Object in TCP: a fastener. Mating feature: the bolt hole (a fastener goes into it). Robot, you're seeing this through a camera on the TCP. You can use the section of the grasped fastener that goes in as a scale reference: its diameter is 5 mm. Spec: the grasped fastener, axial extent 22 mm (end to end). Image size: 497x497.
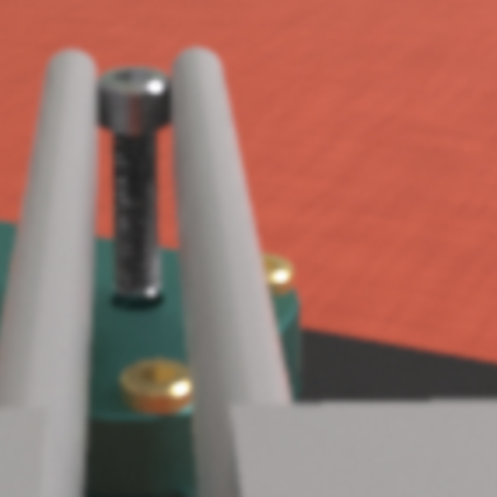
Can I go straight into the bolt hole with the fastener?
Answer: Yes. It's lined up and straight, so guide it straight in.
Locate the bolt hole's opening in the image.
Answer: (137, 300)
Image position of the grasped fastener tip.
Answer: (136, 286)
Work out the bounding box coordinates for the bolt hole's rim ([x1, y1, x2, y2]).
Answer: [109, 288, 164, 311]
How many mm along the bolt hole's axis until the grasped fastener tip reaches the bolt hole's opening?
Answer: 1 mm
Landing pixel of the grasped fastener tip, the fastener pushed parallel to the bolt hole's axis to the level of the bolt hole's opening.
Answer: (137, 299)
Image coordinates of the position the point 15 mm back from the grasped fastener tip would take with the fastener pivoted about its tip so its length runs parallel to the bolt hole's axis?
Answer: (134, 146)
